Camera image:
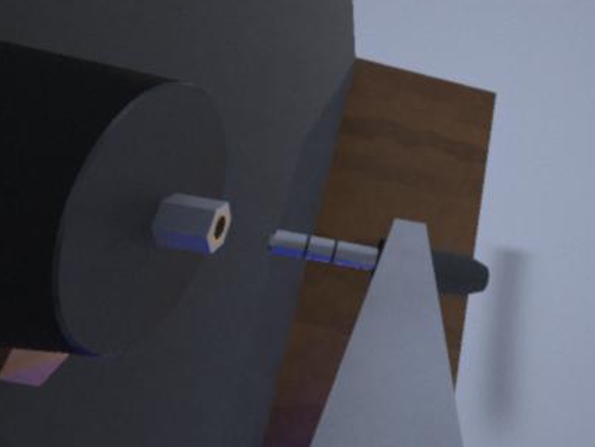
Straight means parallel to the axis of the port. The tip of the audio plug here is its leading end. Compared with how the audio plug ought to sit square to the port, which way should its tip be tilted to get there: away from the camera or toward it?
Away from the camera

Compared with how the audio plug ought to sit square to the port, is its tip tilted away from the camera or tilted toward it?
Toward it

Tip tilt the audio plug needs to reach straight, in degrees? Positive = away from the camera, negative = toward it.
+9°

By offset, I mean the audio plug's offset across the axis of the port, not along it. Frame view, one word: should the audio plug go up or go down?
up

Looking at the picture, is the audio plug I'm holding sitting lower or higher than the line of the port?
lower

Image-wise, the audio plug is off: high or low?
Low
